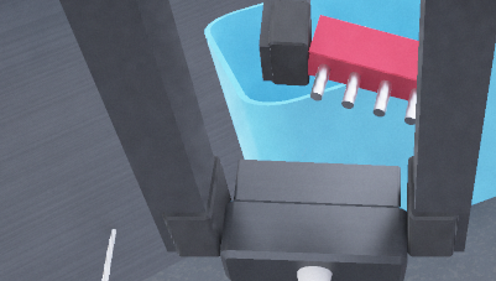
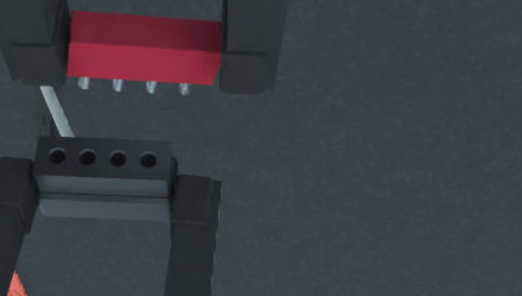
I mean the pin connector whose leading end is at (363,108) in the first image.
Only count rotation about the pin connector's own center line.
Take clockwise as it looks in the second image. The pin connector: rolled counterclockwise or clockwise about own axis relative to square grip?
counterclockwise
